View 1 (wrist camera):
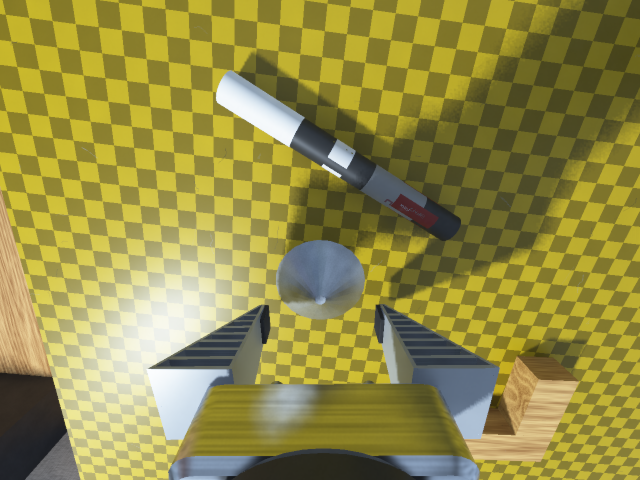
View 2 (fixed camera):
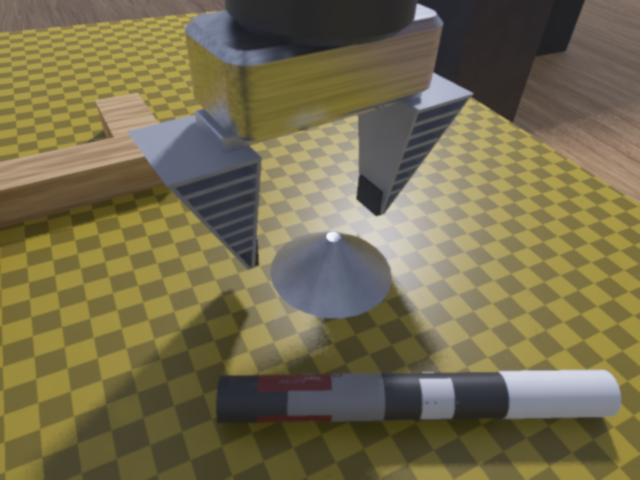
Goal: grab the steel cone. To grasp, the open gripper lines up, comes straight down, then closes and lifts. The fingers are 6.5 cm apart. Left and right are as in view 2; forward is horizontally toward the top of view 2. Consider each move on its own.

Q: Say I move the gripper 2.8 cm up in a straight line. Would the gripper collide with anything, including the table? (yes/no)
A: no

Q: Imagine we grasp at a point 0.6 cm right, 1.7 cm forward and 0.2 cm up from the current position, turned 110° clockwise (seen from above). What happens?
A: A finger hits the steel cone on the way in.

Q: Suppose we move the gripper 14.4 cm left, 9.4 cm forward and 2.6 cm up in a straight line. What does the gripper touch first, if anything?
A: Nothing

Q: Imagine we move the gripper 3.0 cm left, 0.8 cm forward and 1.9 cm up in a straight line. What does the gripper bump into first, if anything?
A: Nothing
